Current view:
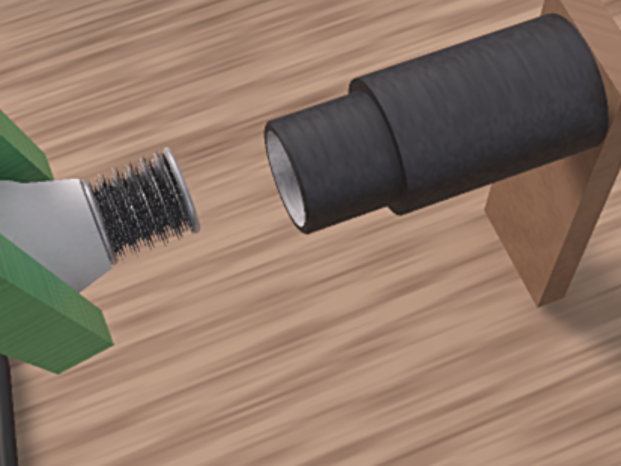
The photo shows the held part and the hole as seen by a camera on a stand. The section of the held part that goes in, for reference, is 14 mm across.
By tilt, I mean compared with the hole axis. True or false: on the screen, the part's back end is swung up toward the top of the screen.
False
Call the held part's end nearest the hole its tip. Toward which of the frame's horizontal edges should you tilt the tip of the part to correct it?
Toward the bottom edge
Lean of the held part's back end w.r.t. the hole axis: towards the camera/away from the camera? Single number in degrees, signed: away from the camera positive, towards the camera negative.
4
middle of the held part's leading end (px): [184, 189]
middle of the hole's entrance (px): [285, 178]
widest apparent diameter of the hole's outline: 100 px
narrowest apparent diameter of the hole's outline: 20 px
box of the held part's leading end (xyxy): [168, 146, 201, 231]
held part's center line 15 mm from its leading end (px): [88, 225]
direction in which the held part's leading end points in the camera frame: [0.93, -0.35, 0.12]
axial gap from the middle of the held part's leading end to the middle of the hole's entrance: 14.9 mm
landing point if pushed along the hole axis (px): [279, 157]
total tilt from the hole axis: 4°
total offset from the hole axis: 3.5 mm
